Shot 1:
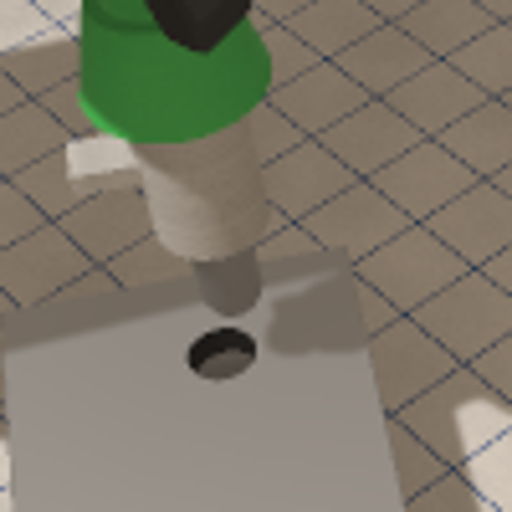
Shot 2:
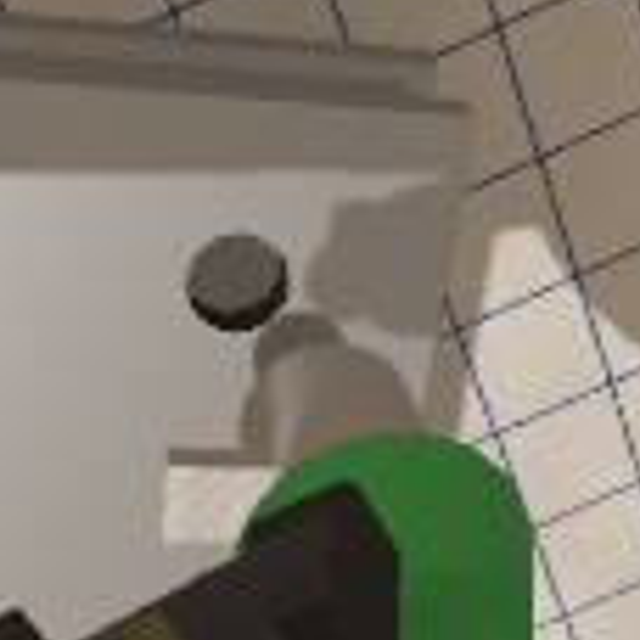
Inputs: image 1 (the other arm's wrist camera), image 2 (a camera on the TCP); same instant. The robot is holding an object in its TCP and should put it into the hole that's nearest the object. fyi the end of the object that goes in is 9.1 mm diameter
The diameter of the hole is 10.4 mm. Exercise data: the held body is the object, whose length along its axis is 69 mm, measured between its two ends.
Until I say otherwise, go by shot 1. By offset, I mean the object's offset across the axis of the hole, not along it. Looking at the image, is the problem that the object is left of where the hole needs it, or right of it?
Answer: It's right of it.

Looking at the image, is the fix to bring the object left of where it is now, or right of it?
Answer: The fix is to bring it left.

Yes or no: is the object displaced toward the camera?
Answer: Yes
